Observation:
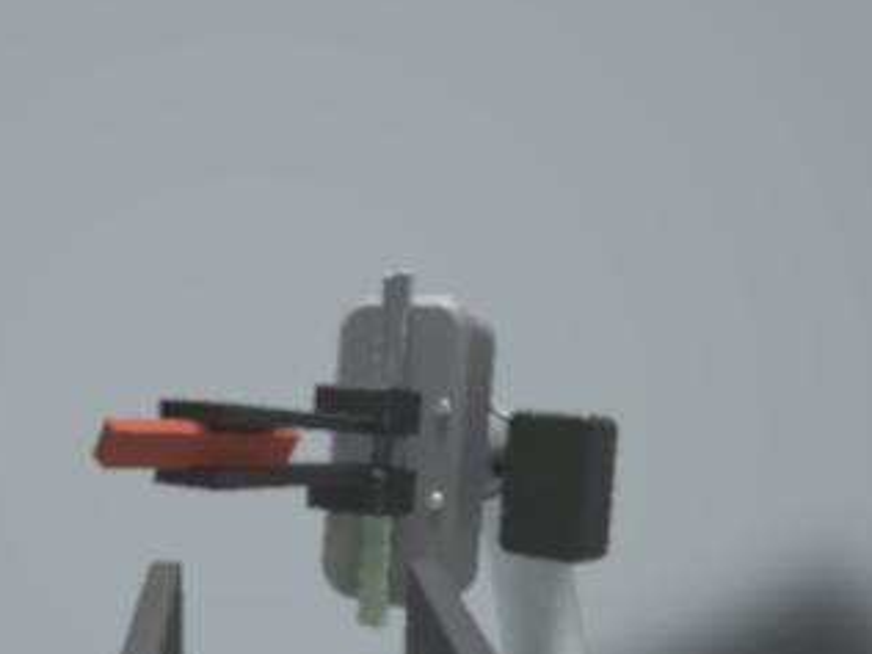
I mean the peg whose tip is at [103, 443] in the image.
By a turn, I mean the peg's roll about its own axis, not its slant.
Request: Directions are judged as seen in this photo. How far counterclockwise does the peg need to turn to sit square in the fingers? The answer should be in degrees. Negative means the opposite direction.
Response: 30
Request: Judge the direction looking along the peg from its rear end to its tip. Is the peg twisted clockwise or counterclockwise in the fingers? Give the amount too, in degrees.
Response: 30° counterclockwise
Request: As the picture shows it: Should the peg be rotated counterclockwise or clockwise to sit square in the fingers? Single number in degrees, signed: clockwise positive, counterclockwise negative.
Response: -30
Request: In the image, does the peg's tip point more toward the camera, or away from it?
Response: Toward
